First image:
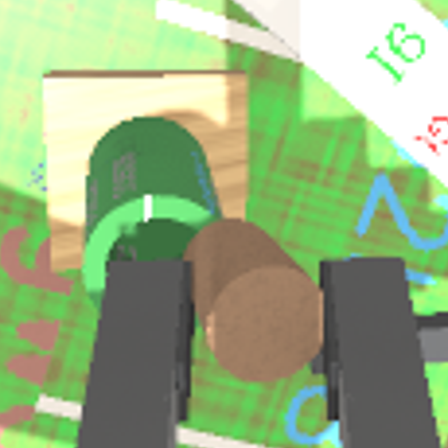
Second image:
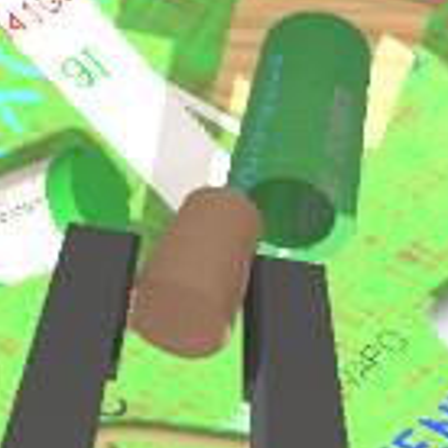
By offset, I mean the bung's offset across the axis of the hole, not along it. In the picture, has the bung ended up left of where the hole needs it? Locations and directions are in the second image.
Yes

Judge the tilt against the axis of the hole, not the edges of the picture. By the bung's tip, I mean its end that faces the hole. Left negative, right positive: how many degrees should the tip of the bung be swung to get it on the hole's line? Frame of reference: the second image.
-7.1°

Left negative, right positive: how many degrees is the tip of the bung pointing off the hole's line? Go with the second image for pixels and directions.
7.1°

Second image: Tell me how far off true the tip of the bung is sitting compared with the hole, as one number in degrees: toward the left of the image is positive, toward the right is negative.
-7.1°
